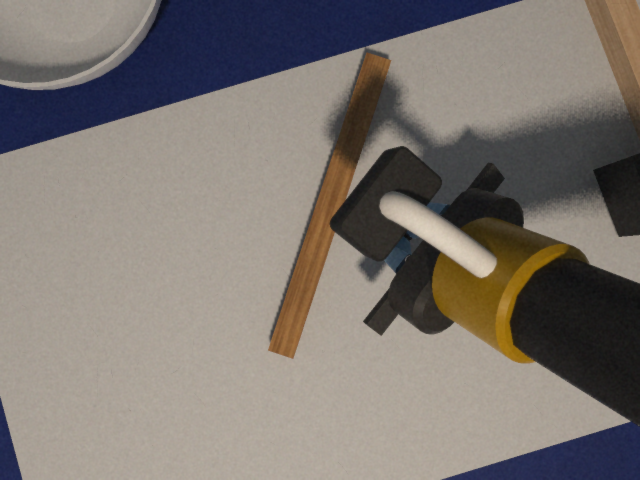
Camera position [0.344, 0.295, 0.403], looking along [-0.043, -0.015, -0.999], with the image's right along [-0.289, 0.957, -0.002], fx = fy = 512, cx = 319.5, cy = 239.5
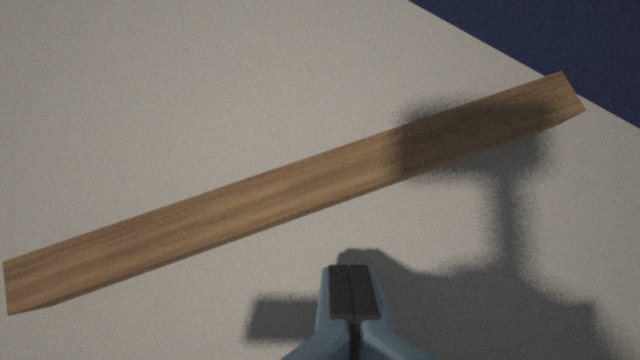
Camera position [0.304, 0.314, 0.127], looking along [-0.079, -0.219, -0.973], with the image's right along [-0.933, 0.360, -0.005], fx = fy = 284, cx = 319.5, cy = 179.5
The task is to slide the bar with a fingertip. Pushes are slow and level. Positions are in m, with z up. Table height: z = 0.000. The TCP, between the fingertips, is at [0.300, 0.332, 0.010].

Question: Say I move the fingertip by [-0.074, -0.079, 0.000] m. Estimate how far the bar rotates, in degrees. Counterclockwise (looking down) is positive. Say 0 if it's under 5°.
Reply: 22

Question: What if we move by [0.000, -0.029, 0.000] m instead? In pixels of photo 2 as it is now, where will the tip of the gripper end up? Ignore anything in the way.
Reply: [320, 219]

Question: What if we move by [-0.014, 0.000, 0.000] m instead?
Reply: [379, 275]

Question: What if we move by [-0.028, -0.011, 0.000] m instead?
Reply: [401, 236]

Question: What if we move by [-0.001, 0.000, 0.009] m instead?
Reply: [352, 291]
